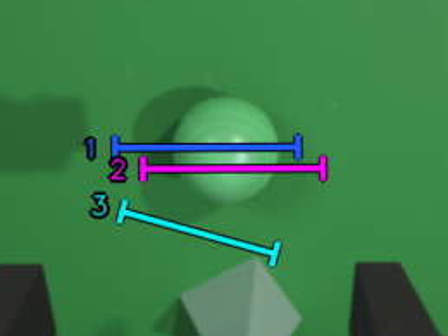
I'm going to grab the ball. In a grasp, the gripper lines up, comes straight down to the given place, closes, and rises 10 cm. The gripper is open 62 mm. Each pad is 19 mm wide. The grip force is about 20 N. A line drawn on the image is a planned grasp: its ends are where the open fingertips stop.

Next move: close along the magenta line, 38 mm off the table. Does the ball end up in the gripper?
No
